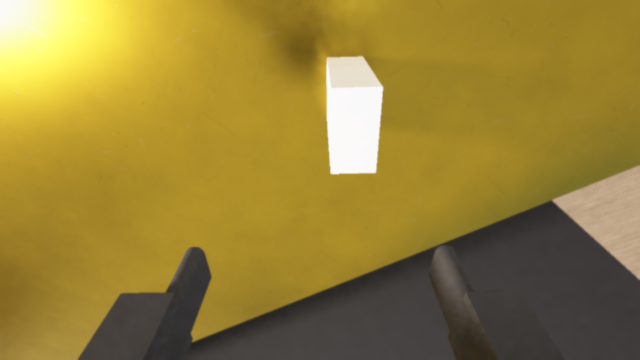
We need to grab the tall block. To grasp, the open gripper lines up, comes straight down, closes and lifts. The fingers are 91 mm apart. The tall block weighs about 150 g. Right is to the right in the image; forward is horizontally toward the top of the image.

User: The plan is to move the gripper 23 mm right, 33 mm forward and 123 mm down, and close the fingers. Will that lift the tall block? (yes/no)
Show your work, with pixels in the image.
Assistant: Open fingertips: [286, 93] and [416, 93]
Their height above the table: 61 mm
Way in: clear.
The fingers overlap it by 33 mm from their tips.
Width at the pads: 30 mm
Once gripped, the pads press on it head-on.
Weight: about 150 g
Center of mass: [348, 108], 16 mm horizontally from the middle of where it's gripped
The pads can hold that.
Answer: yes

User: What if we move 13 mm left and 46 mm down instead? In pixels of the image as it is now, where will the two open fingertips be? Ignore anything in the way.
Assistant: [211, 196] and [380, 195]

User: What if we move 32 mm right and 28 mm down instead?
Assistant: [292, 217] and [477, 216]

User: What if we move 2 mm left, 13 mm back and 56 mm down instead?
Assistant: [238, 204] and [392, 204]

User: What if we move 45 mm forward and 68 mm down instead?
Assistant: [232, 102] and [406, 101]

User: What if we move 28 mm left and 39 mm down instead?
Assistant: [179, 204] and [353, 203]

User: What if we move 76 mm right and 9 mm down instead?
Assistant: [389, 244] and [596, 243]

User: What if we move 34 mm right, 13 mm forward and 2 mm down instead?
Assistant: [290, 234] and [519, 233]
